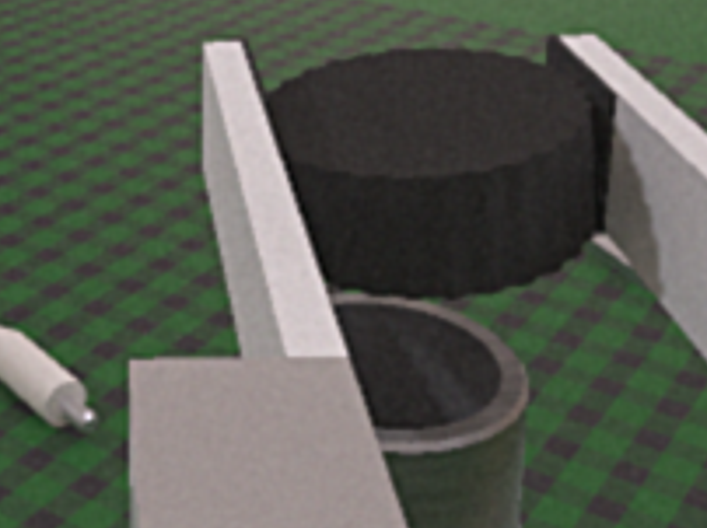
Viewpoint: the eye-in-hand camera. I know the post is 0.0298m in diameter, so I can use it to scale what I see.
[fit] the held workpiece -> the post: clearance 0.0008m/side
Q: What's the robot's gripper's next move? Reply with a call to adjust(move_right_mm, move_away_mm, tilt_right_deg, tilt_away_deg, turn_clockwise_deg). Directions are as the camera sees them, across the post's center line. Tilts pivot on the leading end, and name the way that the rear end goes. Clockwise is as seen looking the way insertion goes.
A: adjust(-3.9, -10.1, 7, 2, 0)
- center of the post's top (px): (381, 361)
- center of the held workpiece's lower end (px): (425, 216)
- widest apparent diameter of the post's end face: 278 px
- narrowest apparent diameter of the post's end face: 146 px
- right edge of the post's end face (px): (522, 377)
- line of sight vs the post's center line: 58.6°
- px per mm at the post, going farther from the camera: 5.1
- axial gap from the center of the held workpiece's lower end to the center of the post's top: 12.3 mm
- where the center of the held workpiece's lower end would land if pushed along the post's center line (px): (420, 316)
